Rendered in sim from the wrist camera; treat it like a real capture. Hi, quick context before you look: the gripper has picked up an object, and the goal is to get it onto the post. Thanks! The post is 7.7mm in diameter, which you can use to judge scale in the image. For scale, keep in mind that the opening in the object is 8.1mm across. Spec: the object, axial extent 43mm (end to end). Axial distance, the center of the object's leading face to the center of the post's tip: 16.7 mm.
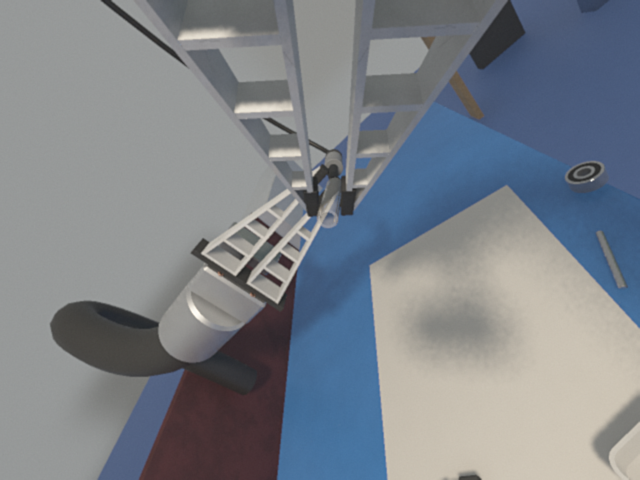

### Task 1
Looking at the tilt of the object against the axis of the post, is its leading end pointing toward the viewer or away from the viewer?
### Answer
toward
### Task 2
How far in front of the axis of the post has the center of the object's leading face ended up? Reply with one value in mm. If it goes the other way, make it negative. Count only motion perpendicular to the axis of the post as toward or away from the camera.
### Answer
1.0
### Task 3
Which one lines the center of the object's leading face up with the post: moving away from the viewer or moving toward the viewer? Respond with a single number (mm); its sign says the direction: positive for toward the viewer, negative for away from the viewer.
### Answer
-1.0
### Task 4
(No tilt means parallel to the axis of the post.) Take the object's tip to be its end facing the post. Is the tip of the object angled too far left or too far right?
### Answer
Too far right
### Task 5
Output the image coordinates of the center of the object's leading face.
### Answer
[335, 185]
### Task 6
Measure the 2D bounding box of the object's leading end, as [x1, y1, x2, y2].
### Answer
[326, 177, 343, 193]
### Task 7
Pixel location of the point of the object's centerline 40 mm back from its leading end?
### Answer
[328, 216]
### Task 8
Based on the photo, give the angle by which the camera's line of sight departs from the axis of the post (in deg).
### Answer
17°
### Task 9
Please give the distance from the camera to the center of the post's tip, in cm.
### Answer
20.4 cm
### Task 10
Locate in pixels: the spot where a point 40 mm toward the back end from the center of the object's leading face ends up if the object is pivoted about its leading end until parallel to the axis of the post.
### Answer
[335, 209]
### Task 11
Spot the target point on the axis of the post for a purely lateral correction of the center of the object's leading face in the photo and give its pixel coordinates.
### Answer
[333, 187]
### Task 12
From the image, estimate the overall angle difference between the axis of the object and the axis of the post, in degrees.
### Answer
8°
